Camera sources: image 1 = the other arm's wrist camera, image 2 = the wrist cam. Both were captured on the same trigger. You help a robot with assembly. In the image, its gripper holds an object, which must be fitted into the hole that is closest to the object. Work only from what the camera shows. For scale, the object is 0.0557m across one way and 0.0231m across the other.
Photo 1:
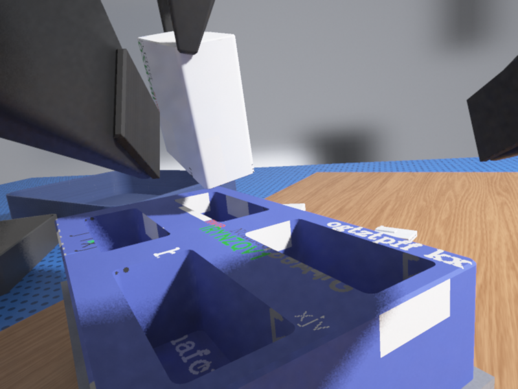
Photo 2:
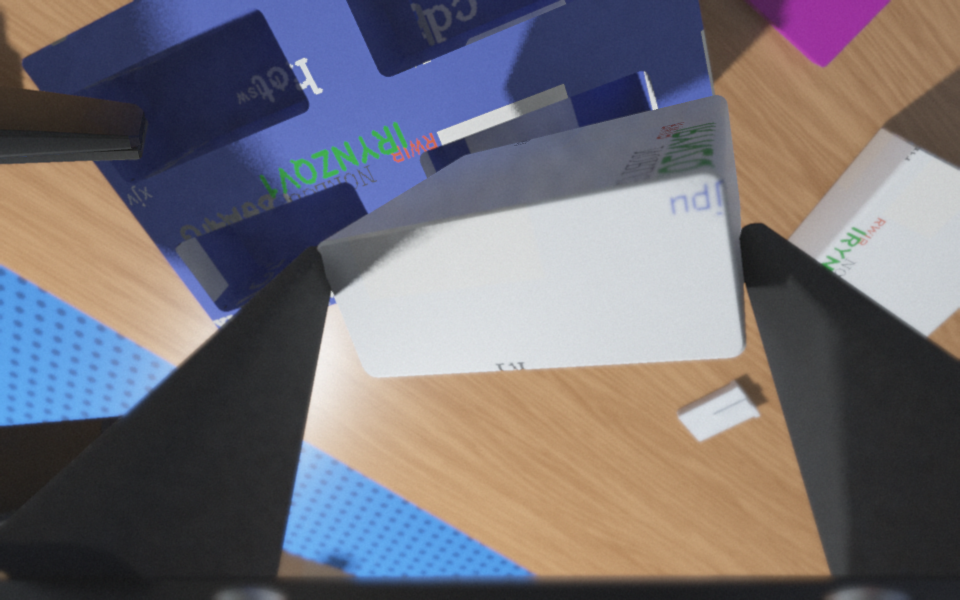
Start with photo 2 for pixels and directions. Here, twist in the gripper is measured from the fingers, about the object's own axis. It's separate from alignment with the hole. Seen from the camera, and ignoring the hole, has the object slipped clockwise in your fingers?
No

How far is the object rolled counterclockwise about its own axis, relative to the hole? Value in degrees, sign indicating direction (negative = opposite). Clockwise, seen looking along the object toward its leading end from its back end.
-3

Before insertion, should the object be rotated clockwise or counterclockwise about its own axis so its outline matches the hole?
counterclockwise

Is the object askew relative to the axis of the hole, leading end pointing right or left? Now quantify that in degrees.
right, 15 deg

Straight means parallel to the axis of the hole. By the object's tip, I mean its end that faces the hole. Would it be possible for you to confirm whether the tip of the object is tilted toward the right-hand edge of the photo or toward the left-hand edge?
It is tilted toward the right-hand edge.

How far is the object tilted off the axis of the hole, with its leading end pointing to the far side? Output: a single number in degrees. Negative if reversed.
+8

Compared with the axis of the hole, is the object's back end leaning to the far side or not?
no
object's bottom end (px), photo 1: (206, 160)
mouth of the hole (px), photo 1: (216, 204)
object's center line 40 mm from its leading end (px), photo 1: (188, 75)
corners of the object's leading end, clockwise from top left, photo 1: (167, 150), (206, 139), (254, 172), (206, 190)
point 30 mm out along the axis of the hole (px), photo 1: (209, 139)
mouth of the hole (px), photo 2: (542, 160)
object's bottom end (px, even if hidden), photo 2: (590, 182)
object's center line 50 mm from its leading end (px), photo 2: (518, 279)
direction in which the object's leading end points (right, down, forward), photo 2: [0.36, -0.43, 0.83]
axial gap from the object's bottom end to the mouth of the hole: 19.4 mm
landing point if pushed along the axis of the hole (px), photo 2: (583, 152)
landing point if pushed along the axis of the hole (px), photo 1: (211, 200)

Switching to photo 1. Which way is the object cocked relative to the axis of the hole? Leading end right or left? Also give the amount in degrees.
right, 4 deg

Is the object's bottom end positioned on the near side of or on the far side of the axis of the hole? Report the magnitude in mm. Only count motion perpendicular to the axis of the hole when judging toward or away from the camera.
far side, 9.5 mm

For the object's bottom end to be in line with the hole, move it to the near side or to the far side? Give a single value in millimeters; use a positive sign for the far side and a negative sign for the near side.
-9.5
